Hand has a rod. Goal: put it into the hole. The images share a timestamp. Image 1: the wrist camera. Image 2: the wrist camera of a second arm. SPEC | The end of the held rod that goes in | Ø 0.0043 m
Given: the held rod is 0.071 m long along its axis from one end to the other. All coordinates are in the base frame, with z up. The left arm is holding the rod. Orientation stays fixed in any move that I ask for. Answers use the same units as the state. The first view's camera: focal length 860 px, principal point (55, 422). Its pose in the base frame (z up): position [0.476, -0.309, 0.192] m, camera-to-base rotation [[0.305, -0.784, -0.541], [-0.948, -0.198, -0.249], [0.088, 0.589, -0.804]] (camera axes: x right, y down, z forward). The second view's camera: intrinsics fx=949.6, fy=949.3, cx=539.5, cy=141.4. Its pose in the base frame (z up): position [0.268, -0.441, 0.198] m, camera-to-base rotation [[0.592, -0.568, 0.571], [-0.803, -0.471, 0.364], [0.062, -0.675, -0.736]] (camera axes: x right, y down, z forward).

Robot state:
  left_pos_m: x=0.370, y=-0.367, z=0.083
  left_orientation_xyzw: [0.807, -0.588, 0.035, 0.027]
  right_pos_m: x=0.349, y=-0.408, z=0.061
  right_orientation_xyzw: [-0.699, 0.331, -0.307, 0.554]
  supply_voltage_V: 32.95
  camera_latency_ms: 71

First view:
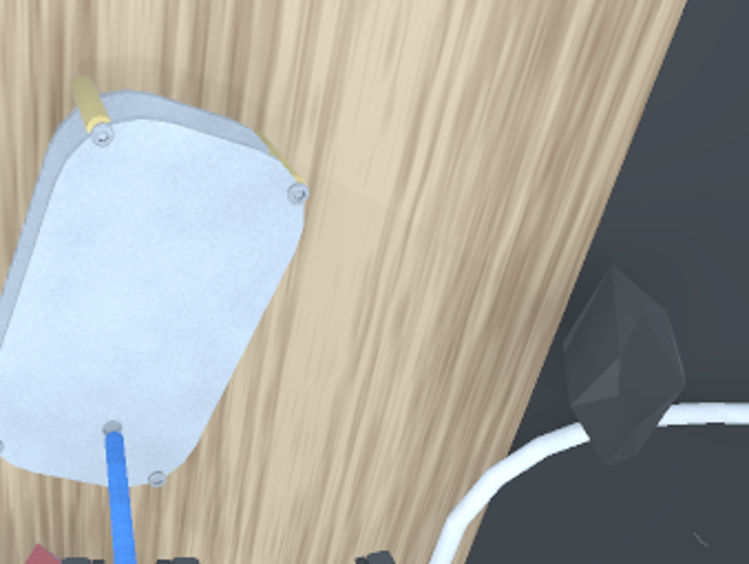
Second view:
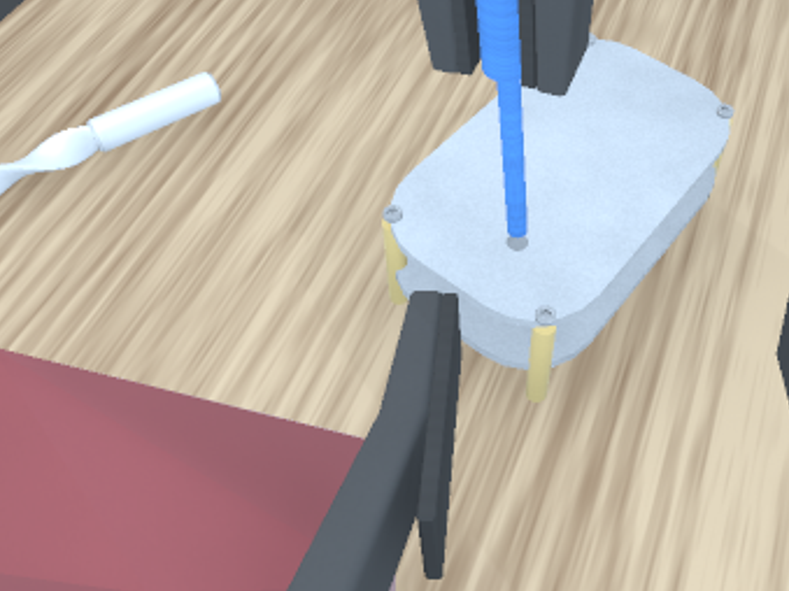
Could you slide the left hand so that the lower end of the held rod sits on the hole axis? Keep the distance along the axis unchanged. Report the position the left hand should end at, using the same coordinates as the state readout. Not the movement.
x=0.370, y=-0.367, z=0.083
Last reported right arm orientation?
[-0.699, 0.331, -0.307, 0.554]
